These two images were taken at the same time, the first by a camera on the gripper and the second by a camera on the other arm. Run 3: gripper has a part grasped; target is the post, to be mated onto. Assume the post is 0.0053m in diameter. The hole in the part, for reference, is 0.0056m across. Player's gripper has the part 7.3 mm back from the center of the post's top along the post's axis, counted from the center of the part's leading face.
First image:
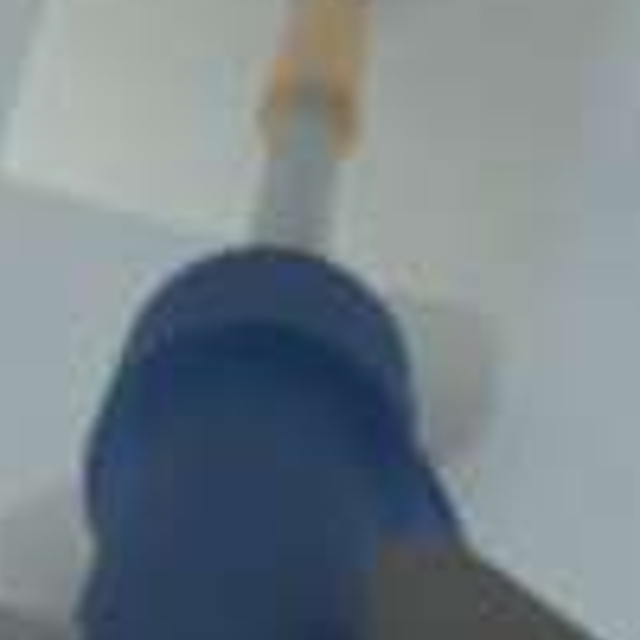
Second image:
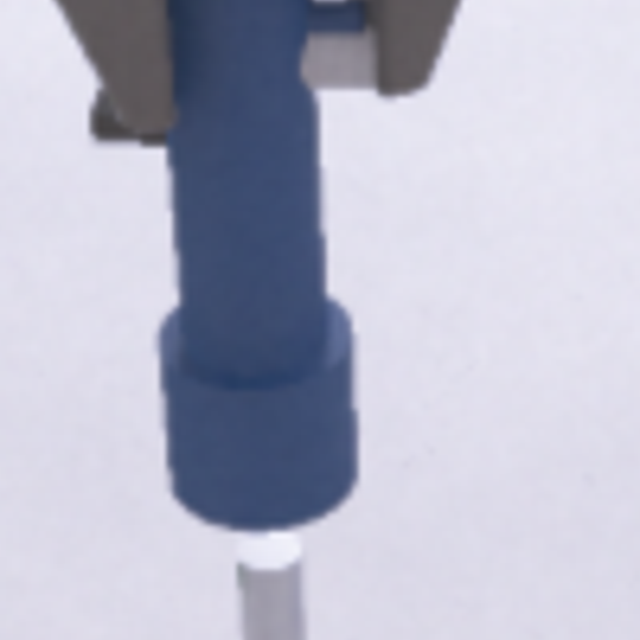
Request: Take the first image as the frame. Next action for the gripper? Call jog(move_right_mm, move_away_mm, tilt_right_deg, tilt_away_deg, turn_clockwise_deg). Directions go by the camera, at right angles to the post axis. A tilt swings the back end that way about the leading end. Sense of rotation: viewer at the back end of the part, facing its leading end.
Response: jog(0.0, 0.0, 0, 0, 0)
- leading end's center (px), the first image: (265, 388)
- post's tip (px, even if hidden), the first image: (271, 346)
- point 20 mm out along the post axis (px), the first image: (250, 476)
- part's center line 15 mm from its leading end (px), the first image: (247, 494)
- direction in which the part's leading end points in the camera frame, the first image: [0.02, -0.11, 0.99]
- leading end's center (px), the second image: (264, 476)
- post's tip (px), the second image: (269, 549)
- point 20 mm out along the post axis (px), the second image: (256, 344)
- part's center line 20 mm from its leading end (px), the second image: (250, 265)
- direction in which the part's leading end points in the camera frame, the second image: [0.03, 0.84, 0.55]
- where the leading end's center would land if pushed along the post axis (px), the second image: (268, 549)
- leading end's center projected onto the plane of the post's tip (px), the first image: (272, 345)
